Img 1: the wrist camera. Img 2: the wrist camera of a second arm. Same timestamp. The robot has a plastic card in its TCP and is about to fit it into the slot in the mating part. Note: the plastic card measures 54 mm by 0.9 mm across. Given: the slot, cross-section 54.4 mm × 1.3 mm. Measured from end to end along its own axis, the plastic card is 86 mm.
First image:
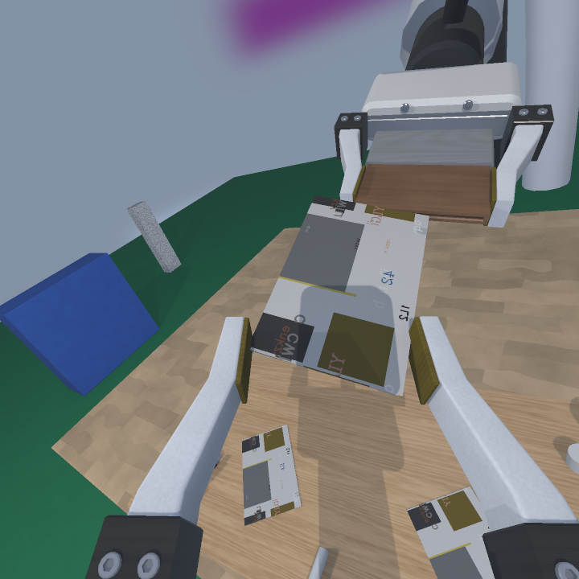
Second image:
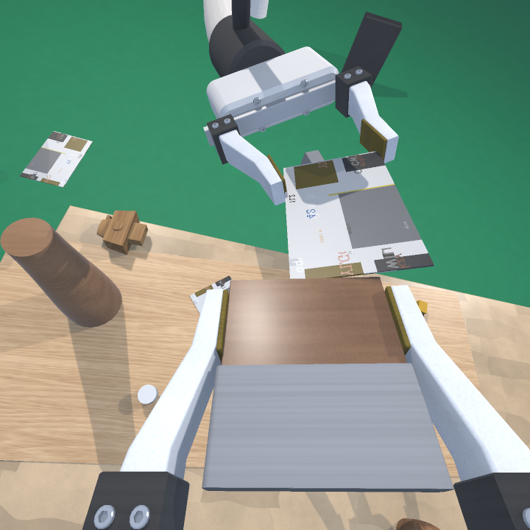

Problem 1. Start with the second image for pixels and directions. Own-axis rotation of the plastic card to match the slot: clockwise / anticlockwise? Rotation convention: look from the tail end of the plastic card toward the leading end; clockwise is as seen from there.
anticlockwise
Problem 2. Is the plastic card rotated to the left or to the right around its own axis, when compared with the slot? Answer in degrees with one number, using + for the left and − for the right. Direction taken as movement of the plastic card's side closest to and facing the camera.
9
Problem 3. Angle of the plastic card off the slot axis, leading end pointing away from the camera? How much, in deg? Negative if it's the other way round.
0
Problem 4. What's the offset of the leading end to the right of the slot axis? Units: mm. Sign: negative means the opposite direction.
21.6
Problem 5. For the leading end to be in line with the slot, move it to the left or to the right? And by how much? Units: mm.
21.6 mm left
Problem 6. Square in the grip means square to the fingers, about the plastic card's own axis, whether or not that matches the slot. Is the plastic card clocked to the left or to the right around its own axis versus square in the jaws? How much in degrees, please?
1 degree right
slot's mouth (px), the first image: [416, 215]
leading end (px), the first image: [369, 205]
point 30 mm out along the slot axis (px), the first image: [407, 263]
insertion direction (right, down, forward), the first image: [0.32, -0.79, 0.53]
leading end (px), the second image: [359, 274]
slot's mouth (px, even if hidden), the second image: [304, 282]
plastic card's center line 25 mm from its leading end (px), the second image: [348, 231]
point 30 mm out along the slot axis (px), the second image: [299, 232]
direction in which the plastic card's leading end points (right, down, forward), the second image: [-0.01, 0.75, -0.66]
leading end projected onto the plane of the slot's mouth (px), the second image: [359, 275]
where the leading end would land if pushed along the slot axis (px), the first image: [370, 205]
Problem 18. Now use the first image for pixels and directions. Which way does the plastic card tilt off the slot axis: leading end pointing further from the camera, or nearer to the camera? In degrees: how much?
0 degrees
